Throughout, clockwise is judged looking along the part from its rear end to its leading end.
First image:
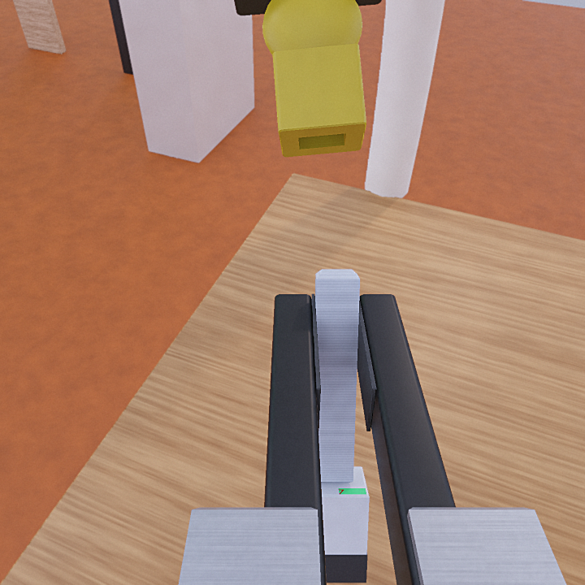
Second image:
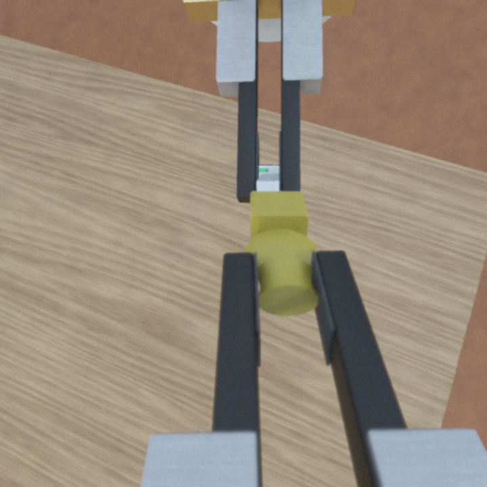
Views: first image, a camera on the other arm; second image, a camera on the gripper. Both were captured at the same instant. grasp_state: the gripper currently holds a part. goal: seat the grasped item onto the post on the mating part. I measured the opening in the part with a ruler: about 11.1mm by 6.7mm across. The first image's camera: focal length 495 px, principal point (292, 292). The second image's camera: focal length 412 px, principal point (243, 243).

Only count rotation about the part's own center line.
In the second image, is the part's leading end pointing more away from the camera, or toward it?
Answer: away
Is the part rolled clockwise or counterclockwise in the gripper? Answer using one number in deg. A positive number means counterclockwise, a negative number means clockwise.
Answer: -2
